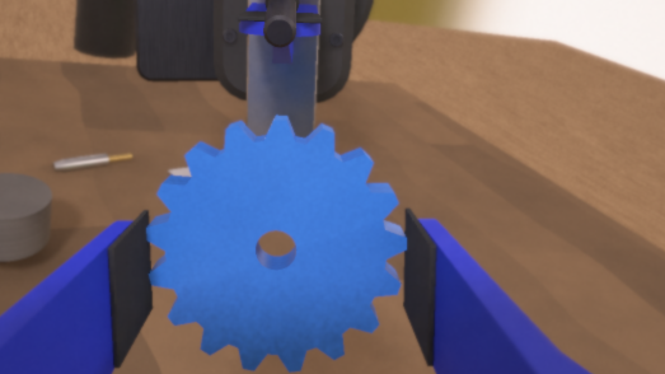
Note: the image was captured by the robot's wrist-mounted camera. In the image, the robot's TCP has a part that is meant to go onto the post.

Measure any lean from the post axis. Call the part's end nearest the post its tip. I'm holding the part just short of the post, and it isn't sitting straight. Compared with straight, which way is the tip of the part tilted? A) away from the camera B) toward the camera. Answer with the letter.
A

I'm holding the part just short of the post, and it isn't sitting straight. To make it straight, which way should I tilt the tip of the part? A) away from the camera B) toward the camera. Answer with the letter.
B

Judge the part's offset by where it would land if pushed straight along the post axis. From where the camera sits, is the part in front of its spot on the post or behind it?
behind

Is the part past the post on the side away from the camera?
Yes
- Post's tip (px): (279, 32)
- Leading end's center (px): (277, 237)
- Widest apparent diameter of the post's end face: 26 px
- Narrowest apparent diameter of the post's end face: 25 px
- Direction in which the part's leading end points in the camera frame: [0.00, -0.15, 0.99]
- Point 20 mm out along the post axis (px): (276, 67)
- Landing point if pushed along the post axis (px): (278, 208)
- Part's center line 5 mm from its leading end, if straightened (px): (276, 253)
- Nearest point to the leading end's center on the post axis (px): (278, 49)
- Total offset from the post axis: 33.9 mm
